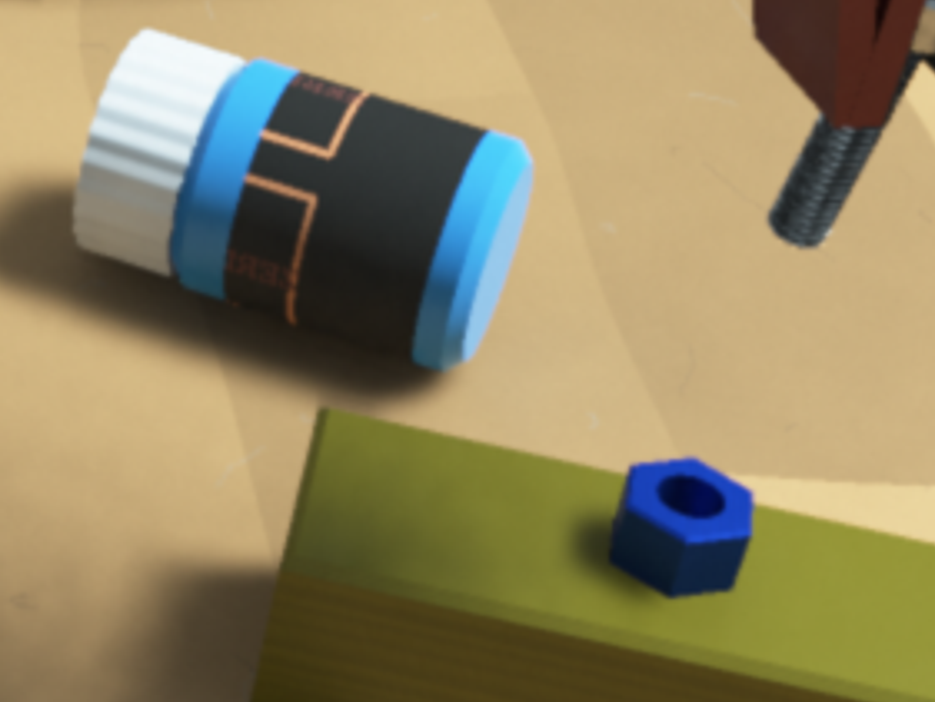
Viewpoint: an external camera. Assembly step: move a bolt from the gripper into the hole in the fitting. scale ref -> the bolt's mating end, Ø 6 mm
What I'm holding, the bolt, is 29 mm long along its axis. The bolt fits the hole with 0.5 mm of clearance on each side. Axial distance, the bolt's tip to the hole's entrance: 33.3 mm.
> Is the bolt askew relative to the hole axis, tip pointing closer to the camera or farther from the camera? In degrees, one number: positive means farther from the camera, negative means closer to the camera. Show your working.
Tip at x=794, y=229
10 mm back along its center line: x=839, y=146
If it were straight, that would be at x=824, y=137
The difference has a component of 3.1 px closer to the camera
At about 5.38 px/mm, that's 3.1 / 5.38 = 0.6 mm
Its upper end leans asin(0.6 / 10) = 3° that way, so its tip points farther from the camera
Answer: 3
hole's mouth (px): x=691, y=496
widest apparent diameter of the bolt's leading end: 63 px
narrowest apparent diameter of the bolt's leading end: 34 px
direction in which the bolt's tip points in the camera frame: [-0.26, 0.68, 0.69]
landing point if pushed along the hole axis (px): x=704, y=510
